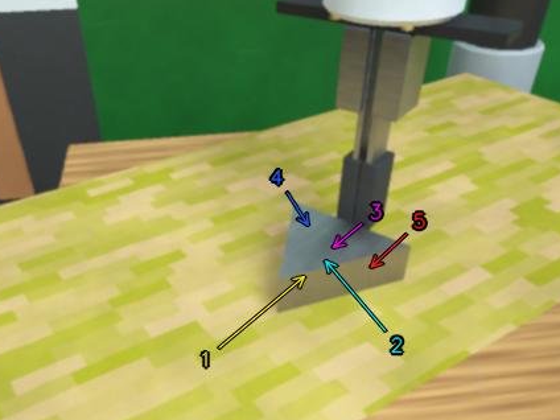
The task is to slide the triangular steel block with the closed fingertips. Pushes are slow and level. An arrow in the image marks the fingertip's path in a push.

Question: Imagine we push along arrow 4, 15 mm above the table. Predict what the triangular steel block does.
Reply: It slides, and turns counterclockwise by about 20° (seen from above).
